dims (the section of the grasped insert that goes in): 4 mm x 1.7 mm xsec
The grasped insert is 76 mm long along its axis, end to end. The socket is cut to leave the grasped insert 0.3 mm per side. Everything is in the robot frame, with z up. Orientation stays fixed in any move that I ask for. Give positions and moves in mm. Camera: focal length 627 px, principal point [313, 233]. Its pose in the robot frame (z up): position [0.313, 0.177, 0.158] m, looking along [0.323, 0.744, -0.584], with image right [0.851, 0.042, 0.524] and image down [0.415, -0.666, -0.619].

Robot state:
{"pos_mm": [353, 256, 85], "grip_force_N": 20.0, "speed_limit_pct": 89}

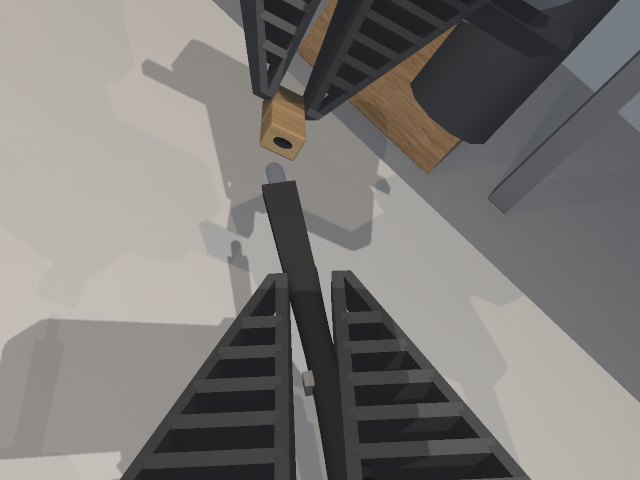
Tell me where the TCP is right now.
[353, 256, 85]
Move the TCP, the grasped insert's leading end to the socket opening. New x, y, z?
[353, 259, 89]
